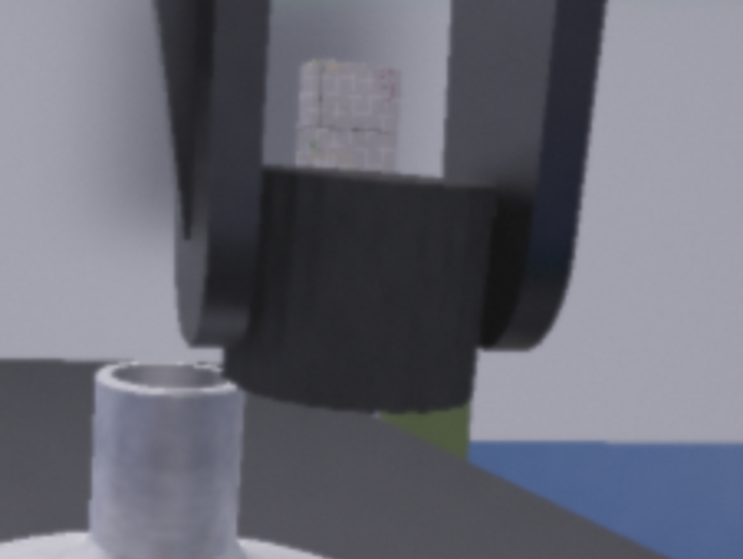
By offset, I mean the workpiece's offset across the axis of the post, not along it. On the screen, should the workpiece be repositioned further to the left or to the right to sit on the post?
It should be repositioned further to the left.
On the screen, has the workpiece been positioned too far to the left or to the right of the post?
It has been positioned too far to the right.
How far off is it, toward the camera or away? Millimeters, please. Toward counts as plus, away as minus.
+13.5 mm
